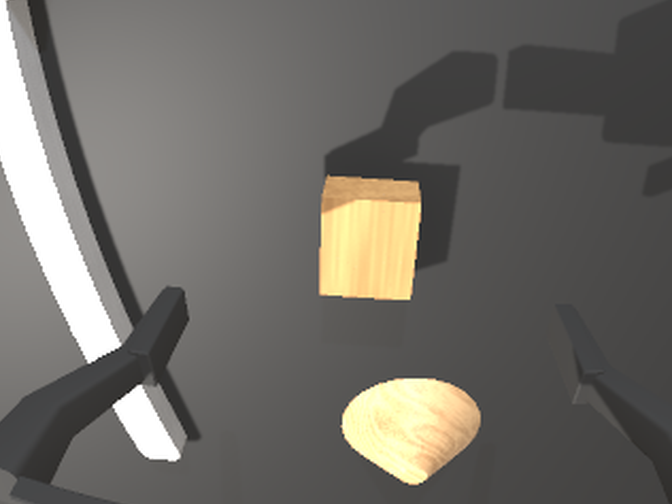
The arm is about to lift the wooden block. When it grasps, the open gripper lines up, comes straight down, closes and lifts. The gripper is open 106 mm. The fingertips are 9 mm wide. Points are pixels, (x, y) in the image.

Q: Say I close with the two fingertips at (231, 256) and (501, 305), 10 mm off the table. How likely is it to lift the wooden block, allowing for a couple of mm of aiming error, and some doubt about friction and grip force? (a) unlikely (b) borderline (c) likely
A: b
